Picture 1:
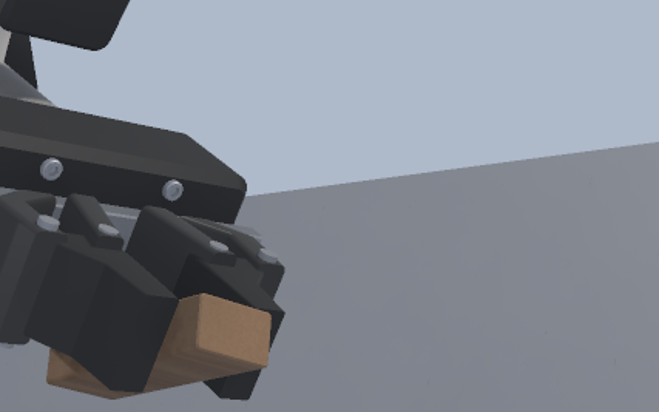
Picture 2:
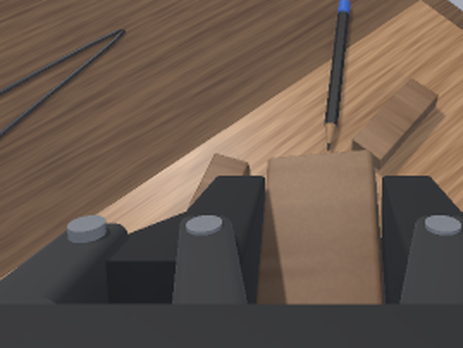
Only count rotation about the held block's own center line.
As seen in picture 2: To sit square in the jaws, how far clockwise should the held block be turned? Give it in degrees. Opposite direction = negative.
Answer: +8.3

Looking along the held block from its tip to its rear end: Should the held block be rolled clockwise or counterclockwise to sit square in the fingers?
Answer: counterclockwise

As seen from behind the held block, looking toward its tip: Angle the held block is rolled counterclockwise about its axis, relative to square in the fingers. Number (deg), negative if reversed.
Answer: +8.3

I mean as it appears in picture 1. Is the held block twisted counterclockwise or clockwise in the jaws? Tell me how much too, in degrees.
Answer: 8.3 degrees clockwise
